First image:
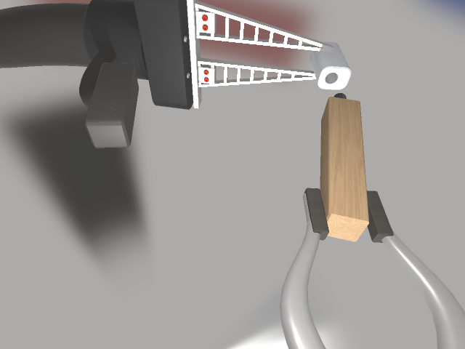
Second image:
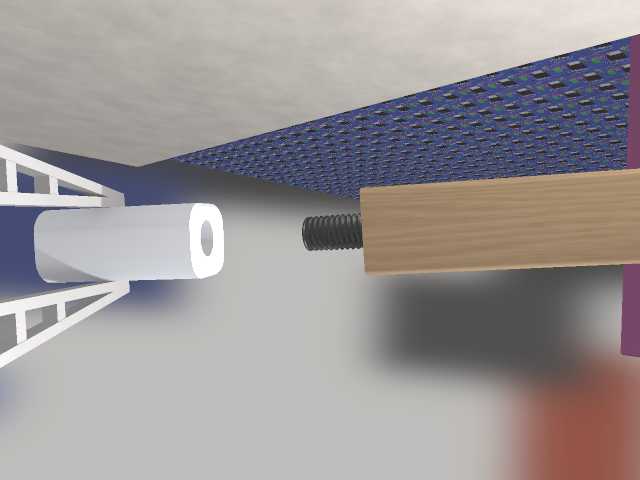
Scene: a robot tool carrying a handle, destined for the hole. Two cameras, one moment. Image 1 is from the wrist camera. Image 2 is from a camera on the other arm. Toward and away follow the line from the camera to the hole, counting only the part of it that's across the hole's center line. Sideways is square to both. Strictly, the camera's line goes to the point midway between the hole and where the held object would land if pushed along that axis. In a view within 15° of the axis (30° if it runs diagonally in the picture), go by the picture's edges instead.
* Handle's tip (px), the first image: (339,98)
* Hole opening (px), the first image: (331,78)
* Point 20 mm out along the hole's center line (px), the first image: (336,91)
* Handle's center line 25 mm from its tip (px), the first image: (340,116)
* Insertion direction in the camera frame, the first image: [0.03, -0.75, 0.66]
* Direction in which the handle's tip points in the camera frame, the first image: [0.24, -0.71, 0.67]
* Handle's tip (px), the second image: (308,233)
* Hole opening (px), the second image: (207,238)
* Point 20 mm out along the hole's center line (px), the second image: (274,235)
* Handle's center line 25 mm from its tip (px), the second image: (394,229)
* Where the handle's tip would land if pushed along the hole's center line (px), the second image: (207,237)
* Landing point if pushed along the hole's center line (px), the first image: (331,78)
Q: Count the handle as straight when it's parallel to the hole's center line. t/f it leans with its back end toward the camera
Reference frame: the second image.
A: true
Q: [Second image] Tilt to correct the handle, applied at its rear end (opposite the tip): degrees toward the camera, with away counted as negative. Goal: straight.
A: -12.2°
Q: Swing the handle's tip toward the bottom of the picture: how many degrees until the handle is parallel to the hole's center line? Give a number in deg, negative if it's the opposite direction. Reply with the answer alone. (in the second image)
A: -1.0
